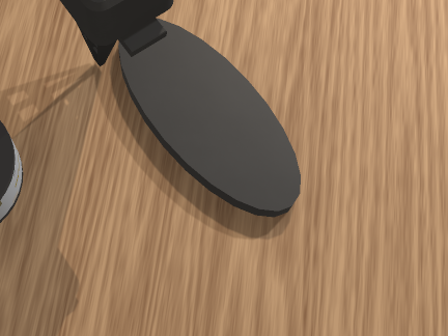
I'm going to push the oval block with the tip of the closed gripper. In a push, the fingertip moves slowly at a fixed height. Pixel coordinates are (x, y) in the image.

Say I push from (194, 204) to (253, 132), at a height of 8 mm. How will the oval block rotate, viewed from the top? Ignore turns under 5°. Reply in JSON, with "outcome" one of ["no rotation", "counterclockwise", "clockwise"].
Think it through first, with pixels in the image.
In the image, it goes mostly up.
The center of mass is at (205, 112).
The push's line passes right of the center of mass.
Pushing up, right of the center of mass, turns it counterclockwise.
Answer: {"outcome": "counterclockwise"}
